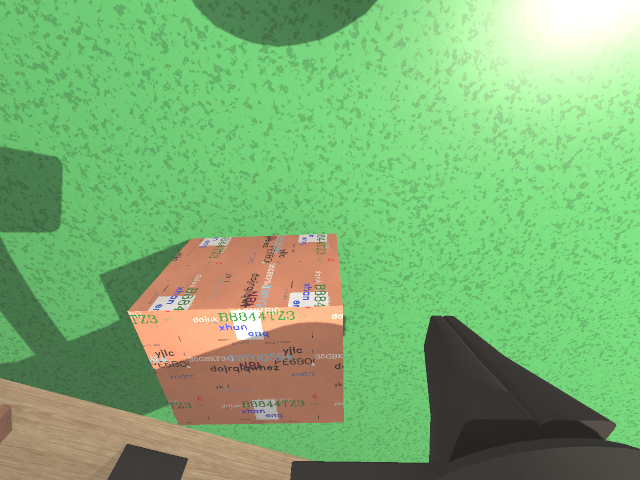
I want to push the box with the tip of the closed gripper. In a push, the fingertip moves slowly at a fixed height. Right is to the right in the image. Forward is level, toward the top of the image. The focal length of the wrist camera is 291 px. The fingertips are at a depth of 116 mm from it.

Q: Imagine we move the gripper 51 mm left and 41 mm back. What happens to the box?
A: It slides, and turns clockwise by about 20° (seen from above).

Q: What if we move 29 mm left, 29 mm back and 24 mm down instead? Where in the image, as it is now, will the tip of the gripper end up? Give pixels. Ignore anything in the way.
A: (354, 337)

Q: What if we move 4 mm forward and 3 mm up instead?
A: (442, 329)

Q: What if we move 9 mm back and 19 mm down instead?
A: (420, 313)

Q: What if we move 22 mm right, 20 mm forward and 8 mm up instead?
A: (523, 304)
